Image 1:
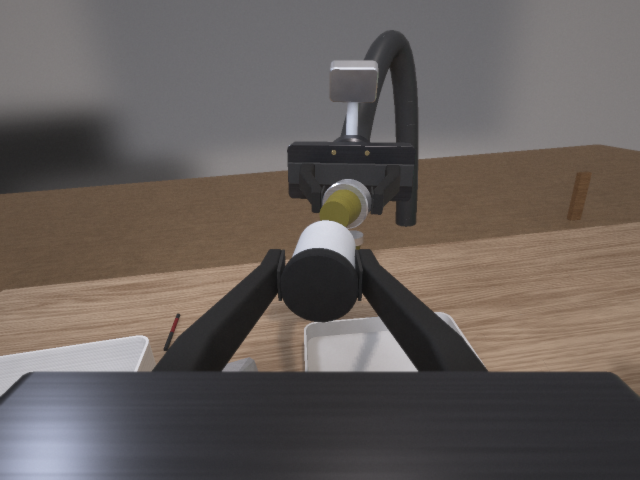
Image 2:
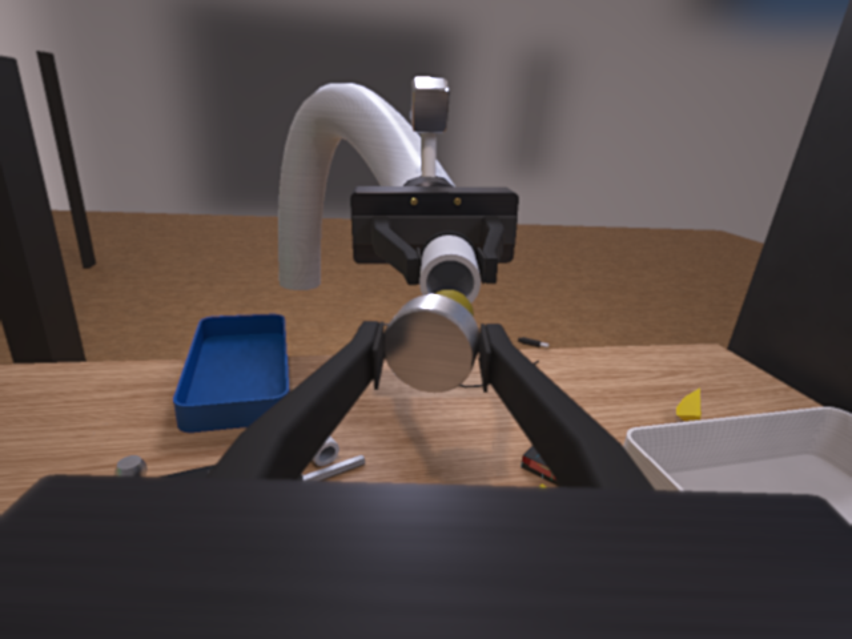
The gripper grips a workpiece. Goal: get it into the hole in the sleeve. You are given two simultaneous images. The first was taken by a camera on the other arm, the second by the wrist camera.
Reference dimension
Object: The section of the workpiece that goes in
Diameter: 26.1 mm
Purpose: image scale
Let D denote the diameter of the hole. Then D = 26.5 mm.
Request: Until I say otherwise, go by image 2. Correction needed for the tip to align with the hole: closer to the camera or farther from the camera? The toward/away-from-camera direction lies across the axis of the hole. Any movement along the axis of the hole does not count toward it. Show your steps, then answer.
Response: Image 2: tip at [450, 312], hole at [450, 283]
Image 1: tip at [334, 216], hole at [326, 247]
Let g be the gap along the axis, d the offset away from image 2's camera, and s the offset to the right in image 2
s ≈ -1.0 mm
In image 2 it looks 13.0 mm out along the axis: 0.33 g + 0.94 d + 0.01 s = 13.0
In image 1 it looks 22.3 mm out along the axis: 0.41 g - 0.91 d - 0.06 s = 22.3
Solving: g = 47.8 mm, d = -2.9 mm
Answer: farther
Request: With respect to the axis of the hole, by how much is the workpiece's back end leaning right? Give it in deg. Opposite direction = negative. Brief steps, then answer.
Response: Tip at [450, 312]
30 mm back along its center line: [433, 341]
If it were straight, that would be at [452, 341]
The difference has a component of 18.3 px left
At about 2.52 px/mm, that's 18.3 / 2.52 = 7.3 mm
Its back end leans asin(7.3 / 30) = 14° that way, so its tip points right
Answer: -14
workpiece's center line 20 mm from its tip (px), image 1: [342, 208]
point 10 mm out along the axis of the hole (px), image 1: [328, 240]
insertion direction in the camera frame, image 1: [-0.10, 0.38, -0.92]
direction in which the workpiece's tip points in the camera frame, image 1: [-0.33, 0.35, -0.87]
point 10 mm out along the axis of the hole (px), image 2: [450, 289]
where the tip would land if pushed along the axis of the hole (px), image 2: [447, 278]
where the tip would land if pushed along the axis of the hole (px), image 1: [329, 243]
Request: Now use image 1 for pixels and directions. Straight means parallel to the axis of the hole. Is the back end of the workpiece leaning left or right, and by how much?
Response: Right, 14°
